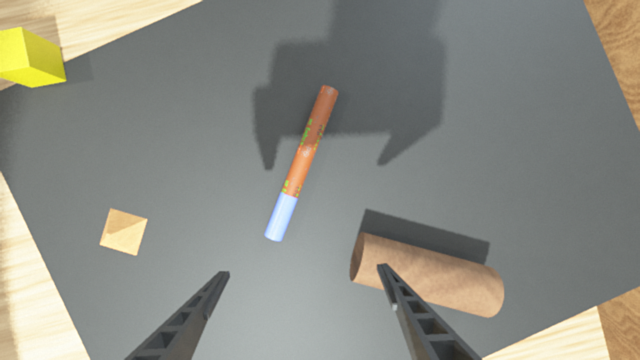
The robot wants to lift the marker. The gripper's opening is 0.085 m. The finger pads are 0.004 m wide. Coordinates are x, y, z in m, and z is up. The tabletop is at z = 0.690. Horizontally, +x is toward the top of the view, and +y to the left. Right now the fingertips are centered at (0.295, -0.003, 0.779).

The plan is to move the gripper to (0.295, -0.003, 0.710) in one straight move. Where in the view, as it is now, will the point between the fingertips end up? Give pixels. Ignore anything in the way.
(307, 240)

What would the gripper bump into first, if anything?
The wooden rod
